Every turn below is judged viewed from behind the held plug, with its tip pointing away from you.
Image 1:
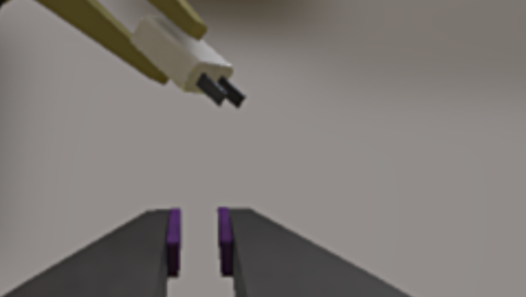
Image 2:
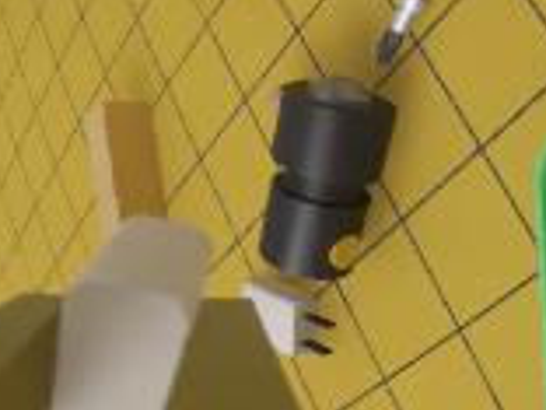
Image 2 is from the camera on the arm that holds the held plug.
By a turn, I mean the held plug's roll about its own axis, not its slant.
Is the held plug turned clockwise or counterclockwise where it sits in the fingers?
clockwise
